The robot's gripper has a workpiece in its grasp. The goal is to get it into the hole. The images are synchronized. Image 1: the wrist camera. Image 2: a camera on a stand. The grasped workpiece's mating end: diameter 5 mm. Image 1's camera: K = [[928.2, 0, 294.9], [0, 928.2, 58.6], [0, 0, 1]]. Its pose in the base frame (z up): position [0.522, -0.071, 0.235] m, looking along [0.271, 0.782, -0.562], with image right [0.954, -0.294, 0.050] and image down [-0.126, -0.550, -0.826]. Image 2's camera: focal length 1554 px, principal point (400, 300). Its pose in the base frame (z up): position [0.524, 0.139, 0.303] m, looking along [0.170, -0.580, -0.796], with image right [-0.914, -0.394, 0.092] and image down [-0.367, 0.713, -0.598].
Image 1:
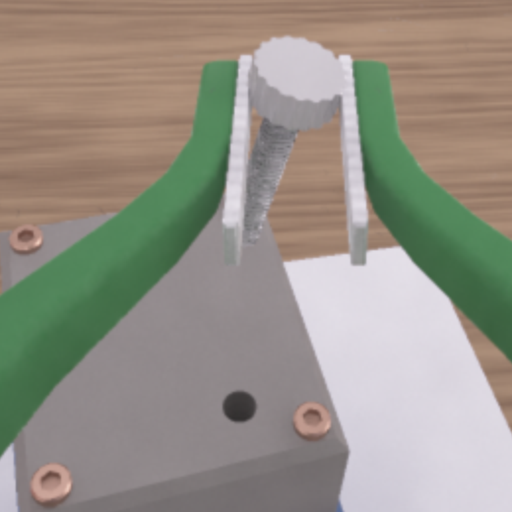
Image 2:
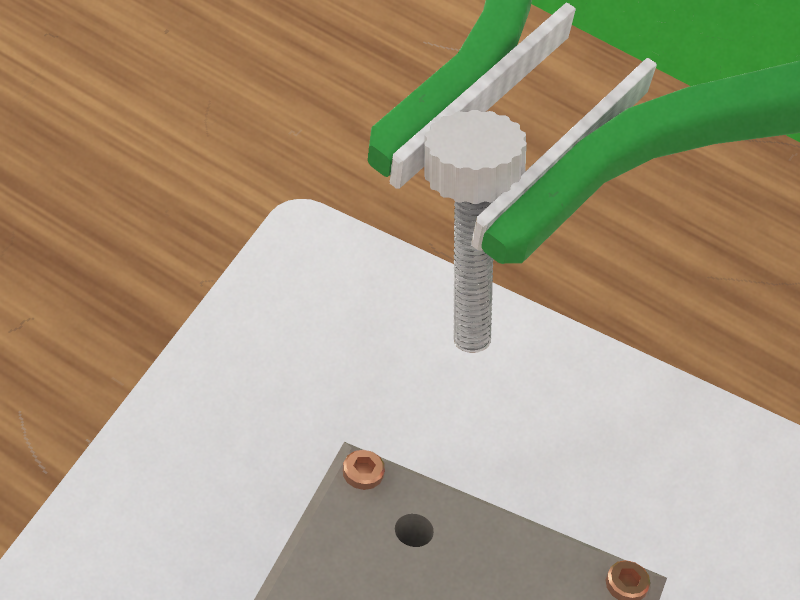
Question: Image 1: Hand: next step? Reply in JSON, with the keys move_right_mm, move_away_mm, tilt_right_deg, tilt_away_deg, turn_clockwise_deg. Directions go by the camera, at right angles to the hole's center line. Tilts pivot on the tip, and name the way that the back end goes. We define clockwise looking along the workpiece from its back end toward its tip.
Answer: {"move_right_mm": 1.6, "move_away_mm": 0.0, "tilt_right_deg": -11, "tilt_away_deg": -1, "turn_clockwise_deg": 0}
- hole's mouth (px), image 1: (239, 406)
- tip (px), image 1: (241, 234)
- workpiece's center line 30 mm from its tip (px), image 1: (296, 81)
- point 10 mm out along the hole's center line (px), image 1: (242, 374)
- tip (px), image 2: (472, 341)
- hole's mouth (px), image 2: (414, 530)
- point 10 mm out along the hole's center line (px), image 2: (423, 492)
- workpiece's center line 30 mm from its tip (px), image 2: (475, 154)
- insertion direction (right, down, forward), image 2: [-0.13, 0.66, 0.74]
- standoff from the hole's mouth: 46.3 mm
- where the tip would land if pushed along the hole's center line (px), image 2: (422, 536)
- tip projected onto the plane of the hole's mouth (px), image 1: (230, 406)
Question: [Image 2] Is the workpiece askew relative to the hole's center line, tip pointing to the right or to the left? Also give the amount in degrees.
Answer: right, 9.8°
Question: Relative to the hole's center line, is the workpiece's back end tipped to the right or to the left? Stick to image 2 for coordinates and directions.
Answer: left
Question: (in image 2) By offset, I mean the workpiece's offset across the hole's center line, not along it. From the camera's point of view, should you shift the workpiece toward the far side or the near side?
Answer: The far side
